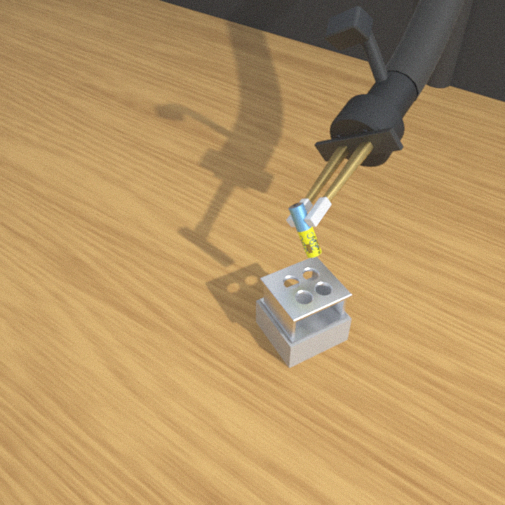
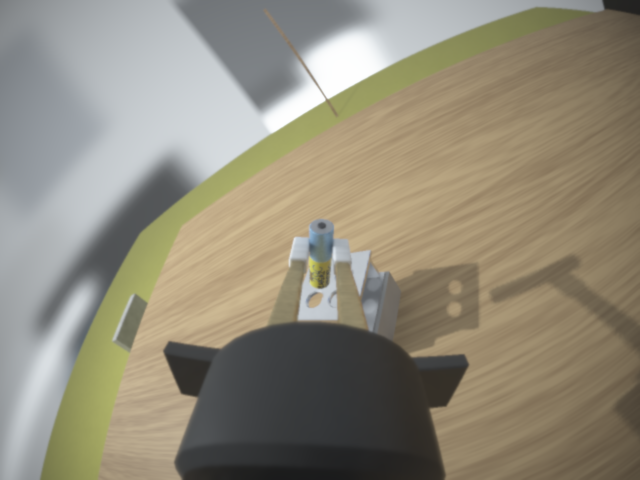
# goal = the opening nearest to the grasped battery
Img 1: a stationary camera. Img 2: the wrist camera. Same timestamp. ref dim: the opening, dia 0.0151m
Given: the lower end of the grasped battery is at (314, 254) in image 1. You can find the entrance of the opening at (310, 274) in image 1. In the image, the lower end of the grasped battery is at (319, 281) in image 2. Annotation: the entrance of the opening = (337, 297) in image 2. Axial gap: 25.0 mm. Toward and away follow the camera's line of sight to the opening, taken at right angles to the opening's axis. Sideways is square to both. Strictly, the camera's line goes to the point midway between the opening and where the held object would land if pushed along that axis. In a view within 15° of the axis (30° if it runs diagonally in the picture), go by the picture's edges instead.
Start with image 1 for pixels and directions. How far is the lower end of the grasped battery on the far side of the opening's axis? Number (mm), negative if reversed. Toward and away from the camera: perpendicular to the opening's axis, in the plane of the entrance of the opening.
1.1
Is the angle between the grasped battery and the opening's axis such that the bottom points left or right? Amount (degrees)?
right, 25.0 degrees
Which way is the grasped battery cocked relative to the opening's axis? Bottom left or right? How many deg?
right, 25.0 degrees
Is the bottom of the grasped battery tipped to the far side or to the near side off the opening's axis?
near side
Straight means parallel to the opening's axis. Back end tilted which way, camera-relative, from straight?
Away from the camera.
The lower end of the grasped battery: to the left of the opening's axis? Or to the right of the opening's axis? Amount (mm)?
right, 1.5 mm
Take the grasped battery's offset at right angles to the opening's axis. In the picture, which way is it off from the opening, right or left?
right
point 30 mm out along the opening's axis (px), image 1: (313, 251)
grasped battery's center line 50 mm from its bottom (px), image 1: (295, 205)
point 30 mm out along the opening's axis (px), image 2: (316, 274)
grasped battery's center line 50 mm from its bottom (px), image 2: (321, 226)
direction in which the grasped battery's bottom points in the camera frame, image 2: [0.00, 0.72, 0.69]
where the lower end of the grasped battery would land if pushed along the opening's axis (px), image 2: (336, 300)
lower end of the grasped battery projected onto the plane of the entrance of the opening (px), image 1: (312, 273)
